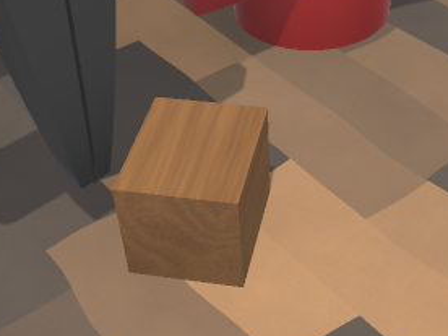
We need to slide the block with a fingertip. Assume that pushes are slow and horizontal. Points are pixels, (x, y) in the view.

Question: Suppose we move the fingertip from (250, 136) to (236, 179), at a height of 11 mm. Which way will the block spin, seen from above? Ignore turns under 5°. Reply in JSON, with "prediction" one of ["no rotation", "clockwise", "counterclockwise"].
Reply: {"prediction": "clockwise"}
